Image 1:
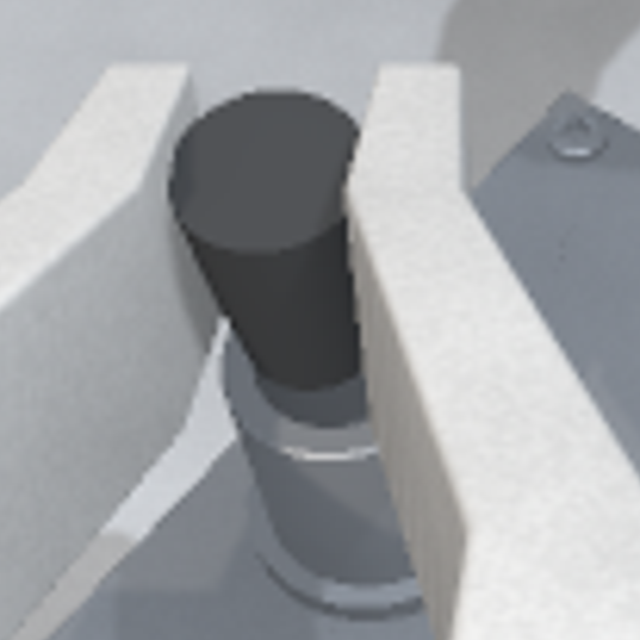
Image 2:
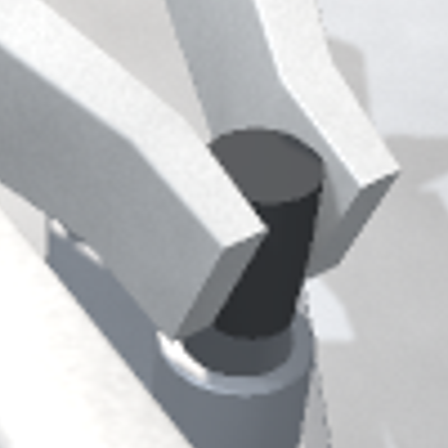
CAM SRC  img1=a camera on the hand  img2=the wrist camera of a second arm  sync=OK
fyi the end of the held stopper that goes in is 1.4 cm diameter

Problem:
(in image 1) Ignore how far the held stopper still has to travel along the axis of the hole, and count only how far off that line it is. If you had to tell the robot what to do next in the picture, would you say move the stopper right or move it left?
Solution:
I'd say move it right.
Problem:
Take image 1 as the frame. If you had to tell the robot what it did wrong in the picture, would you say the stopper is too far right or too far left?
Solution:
I'd say it's too far left.
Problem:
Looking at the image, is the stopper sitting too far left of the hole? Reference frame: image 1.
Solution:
Yes
